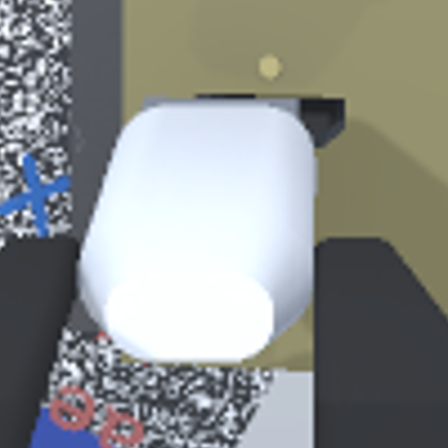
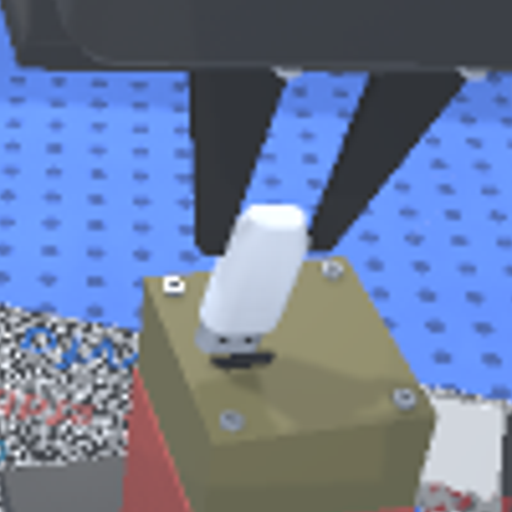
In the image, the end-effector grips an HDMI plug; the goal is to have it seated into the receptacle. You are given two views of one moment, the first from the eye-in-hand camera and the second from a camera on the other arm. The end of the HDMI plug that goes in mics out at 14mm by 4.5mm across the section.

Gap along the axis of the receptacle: 4.0 mm
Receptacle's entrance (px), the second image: (244, 360)
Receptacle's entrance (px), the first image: (269, 121)
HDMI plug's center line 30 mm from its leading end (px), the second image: (265, 246)
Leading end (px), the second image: (227, 346)
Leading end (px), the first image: (221, 119)
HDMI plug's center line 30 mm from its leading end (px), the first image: (198, 263)
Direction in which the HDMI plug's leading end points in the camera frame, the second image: [-0.16, 0.64, 0.75]
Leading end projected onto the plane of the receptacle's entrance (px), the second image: (225, 360)
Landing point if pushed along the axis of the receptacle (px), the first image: (228, 111)
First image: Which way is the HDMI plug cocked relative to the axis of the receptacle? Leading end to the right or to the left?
Left
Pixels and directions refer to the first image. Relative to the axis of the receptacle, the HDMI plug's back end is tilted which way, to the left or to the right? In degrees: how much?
Right, 6°
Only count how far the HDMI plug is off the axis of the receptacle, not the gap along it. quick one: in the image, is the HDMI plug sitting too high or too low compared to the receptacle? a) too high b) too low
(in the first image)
a
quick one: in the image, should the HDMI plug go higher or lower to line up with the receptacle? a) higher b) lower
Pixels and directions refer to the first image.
b
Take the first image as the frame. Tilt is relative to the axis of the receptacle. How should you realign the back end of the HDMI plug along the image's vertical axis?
Tilt it up
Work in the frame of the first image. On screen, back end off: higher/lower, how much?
Lower, 9°
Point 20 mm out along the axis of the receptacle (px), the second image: (254, 288)
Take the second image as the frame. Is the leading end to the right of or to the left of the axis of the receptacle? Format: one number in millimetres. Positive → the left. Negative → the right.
3.9
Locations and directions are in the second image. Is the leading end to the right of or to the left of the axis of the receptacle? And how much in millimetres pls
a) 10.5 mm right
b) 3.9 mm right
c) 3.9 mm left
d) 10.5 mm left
c
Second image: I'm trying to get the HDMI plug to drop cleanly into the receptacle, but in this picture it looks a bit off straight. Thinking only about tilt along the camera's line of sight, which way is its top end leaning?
Toward the camera
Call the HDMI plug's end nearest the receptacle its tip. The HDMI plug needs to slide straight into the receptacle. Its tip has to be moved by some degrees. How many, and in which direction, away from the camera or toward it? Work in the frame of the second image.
6 degrees, toward the camera.
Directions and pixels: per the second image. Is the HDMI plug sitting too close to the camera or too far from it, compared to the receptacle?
Too close
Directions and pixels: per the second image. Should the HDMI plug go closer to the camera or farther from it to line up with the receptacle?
Farther
